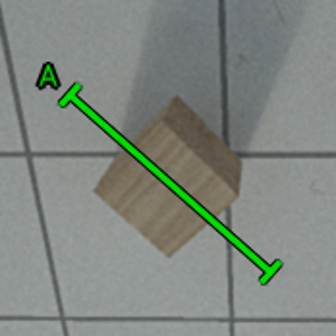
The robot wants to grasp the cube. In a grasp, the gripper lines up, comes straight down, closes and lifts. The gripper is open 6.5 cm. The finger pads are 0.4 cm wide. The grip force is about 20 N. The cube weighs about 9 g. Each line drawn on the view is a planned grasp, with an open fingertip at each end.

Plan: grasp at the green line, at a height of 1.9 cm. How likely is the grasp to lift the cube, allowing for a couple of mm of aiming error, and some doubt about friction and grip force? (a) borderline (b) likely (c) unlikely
b
